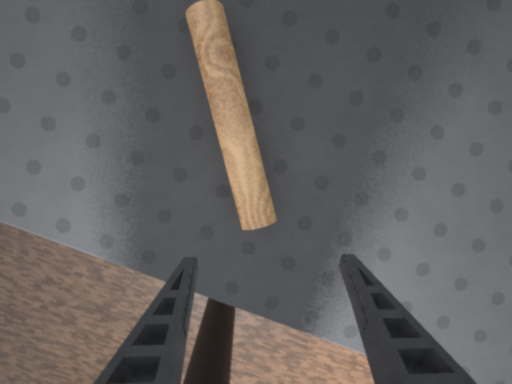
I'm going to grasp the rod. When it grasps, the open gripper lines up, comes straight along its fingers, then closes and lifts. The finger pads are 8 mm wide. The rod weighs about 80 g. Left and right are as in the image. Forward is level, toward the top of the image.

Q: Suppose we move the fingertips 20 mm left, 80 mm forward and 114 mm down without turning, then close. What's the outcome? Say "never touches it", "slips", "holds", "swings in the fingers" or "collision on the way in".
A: holds

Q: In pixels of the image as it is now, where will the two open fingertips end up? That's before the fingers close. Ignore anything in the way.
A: (194, 123) and (274, 122)

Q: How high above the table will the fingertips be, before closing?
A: 18 mm
